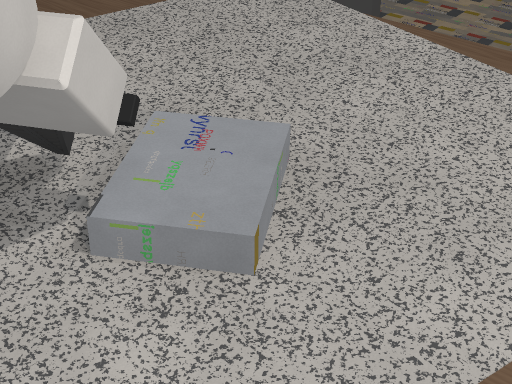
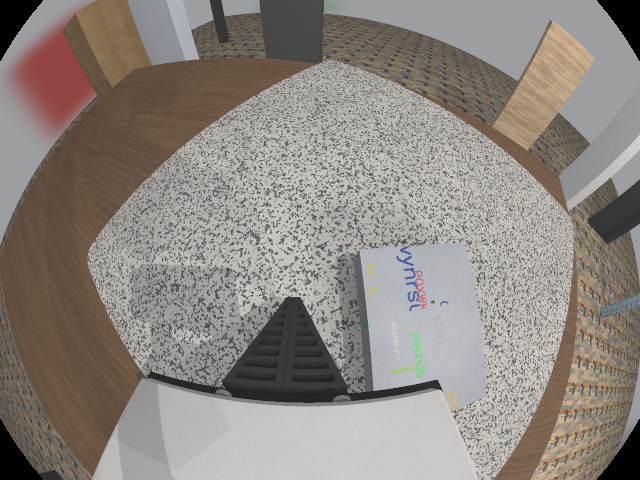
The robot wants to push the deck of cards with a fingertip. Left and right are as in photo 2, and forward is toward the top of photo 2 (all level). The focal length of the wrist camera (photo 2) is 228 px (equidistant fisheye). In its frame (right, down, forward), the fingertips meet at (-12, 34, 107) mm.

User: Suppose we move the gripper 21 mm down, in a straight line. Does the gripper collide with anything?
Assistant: Yes

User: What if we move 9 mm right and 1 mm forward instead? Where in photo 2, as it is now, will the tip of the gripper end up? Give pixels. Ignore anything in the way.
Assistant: (313, 307)

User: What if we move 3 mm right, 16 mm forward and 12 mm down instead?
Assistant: (302, 283)

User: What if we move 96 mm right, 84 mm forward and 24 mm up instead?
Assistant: (454, 158)

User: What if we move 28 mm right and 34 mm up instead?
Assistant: (366, 301)
